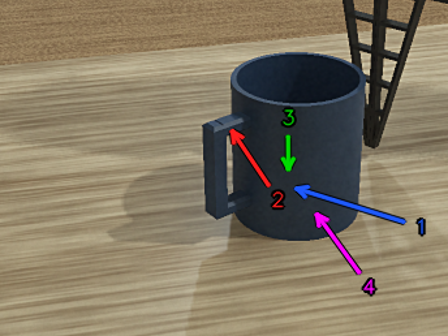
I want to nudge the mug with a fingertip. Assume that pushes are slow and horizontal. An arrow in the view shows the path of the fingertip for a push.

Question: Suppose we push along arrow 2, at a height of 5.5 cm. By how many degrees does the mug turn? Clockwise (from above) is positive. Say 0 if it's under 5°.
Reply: 38
